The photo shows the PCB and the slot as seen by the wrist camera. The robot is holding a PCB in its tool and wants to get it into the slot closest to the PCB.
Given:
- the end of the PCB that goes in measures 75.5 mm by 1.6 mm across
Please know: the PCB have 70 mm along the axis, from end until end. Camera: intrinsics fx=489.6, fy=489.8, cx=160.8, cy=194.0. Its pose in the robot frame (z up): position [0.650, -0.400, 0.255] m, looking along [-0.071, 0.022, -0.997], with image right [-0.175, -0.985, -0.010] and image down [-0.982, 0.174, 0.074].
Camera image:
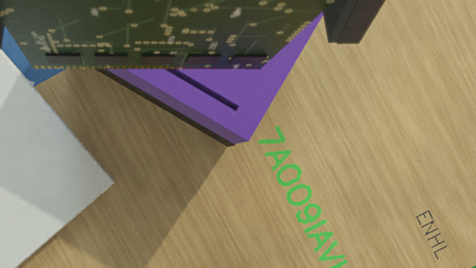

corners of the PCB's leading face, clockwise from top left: [38, 64], [255, 64], [255, 69], [38, 68]

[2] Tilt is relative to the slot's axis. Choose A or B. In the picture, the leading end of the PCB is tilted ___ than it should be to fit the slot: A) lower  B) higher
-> A

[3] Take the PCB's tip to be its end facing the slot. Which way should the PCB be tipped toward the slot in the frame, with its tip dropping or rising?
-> rising

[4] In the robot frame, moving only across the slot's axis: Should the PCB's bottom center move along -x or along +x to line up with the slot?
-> +x

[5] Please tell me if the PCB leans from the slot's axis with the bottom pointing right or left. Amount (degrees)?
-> 6° left

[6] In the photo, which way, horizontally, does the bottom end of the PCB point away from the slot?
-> Left

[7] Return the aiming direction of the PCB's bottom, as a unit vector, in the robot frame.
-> [-0.06, 0.11, -0.99]
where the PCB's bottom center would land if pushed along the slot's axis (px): [150, 78]
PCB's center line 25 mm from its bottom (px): [154, 42]

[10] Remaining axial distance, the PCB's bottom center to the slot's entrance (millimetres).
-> Can't tell exactly when looking along the axis: roughly 11 to 31 mm. A look from the side would help.

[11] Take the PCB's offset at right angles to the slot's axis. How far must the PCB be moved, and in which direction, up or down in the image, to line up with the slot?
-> 8 mm up
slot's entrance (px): [150, 57]

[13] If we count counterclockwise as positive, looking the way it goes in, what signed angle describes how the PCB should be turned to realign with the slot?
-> -31°

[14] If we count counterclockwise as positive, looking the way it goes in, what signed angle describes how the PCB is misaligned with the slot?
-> 31°
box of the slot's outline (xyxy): [63, 4, 237, 110]
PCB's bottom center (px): [148, 66]

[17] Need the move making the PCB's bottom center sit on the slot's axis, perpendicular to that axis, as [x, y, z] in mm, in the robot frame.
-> [7.4, -1.3, 0.0]

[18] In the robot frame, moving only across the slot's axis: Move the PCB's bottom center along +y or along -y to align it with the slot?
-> -y
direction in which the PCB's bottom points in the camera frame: [-0.09, 0.01, 1.00]
